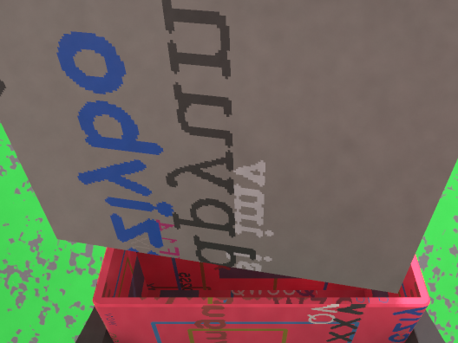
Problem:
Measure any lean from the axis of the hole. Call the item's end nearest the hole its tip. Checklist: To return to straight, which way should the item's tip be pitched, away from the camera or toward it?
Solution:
The tip should be pitched 3° away from the camera.
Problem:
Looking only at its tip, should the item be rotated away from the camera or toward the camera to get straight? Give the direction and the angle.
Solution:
Away from the camera, 3°
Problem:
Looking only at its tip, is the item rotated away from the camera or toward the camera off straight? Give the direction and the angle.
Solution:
Toward the camera, 3°
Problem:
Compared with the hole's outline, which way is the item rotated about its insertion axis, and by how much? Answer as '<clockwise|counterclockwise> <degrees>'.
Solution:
clockwise 11
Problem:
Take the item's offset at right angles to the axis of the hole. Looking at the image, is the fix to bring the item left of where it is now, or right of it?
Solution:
The fix is to bring it right.
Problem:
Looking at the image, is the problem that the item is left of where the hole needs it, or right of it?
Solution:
It's left of it.
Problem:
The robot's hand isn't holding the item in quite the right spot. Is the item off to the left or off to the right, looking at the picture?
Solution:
It's off to the left.
